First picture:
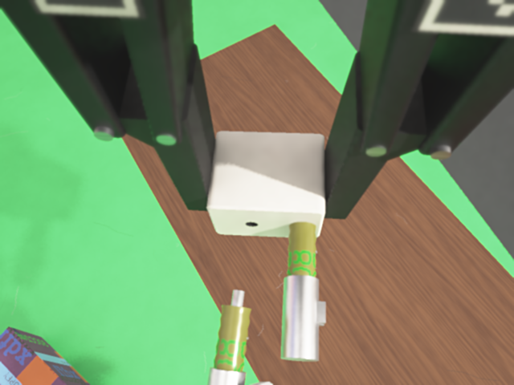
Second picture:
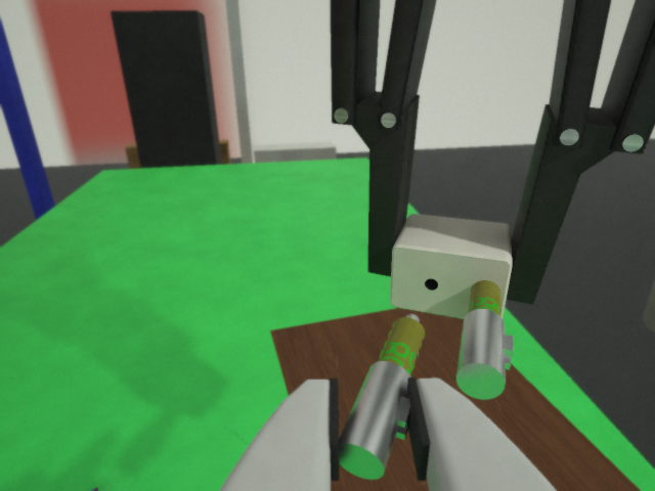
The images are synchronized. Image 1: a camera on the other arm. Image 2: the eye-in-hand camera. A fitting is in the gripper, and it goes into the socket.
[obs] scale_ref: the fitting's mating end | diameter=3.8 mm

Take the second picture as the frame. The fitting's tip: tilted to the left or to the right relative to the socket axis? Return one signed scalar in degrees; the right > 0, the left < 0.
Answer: +3

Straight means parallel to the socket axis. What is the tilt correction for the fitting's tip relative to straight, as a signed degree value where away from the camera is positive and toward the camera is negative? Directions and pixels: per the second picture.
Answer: +7°

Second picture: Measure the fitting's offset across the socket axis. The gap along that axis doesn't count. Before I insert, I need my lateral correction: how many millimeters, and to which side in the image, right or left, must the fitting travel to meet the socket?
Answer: 3 mm, right

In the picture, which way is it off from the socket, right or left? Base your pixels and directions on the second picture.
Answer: left

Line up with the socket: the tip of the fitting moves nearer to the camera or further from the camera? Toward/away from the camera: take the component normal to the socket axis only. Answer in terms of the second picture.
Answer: further

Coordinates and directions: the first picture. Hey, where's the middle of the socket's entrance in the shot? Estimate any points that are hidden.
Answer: (251, 224)

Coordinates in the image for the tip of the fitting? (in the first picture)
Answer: (238, 290)

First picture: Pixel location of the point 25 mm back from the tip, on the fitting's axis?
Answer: (227, 373)

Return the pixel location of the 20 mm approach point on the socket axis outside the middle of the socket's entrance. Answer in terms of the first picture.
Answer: (247, 280)

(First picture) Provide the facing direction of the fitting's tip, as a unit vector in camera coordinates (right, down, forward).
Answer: [0.13, -0.94, 0.32]

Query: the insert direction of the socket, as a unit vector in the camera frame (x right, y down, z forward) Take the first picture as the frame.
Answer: [0.07, -0.90, 0.43]

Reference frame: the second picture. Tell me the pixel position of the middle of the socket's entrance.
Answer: (431, 284)

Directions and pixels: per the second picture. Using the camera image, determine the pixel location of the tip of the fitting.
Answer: (412, 318)

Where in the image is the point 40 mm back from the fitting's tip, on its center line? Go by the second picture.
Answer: (371, 428)

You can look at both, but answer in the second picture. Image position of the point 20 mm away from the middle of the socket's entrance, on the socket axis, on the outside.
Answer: (422, 316)

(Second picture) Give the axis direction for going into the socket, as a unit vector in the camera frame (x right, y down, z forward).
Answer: [0.33, -0.42, 0.84]

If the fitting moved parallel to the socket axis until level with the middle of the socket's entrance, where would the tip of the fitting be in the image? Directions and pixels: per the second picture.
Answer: (424, 280)

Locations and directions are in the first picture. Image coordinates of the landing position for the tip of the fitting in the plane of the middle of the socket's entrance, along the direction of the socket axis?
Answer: (244, 222)

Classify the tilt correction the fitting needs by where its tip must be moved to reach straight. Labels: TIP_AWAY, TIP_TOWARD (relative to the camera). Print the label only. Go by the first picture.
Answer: TIP_AWAY

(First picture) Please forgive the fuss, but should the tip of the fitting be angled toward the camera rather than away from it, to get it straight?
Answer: No
